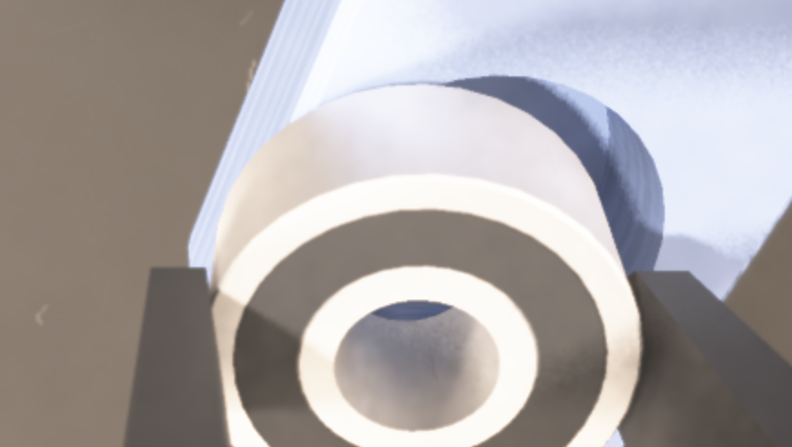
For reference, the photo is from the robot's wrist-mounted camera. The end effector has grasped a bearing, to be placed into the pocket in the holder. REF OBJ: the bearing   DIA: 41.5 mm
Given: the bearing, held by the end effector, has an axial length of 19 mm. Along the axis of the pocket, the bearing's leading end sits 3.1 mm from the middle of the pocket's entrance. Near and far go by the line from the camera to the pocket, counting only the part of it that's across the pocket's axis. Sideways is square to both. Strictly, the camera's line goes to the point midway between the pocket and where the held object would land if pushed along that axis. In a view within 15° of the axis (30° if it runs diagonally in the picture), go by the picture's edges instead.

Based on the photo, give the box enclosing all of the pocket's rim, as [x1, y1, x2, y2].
[283, 76, 663, 398]
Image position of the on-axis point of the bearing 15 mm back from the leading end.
(414, 342)
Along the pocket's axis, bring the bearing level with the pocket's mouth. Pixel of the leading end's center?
(401, 245)
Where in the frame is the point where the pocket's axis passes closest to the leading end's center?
(479, 265)
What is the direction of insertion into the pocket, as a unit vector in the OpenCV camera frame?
[-0.03, -0.54, 0.84]
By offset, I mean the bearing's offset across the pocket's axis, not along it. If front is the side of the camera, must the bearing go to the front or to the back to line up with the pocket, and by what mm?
To the back, 4 mm.
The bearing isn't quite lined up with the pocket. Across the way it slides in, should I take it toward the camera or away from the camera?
away
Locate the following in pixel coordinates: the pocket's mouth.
(472, 250)
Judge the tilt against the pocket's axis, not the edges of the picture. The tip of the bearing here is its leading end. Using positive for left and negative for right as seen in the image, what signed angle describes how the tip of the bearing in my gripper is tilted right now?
-7°
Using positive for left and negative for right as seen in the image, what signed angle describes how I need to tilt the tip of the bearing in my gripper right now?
7°
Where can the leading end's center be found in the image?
(407, 261)
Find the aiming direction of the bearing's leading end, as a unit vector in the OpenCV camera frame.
[0.11, -0.53, 0.84]
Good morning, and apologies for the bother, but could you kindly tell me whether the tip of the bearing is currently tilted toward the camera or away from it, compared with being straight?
Away
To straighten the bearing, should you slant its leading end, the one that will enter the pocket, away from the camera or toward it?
toward
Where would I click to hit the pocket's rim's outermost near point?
(414, 92)
